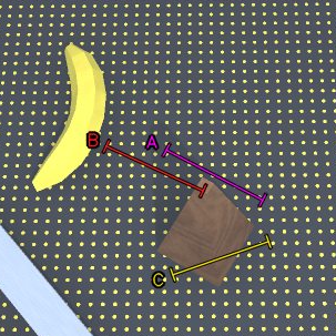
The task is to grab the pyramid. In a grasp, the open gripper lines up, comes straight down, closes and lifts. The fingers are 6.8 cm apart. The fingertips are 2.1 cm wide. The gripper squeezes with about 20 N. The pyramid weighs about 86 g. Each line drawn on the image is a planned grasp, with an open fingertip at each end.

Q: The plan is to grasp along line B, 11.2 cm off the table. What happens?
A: A finger hits the pyramid on the way in.
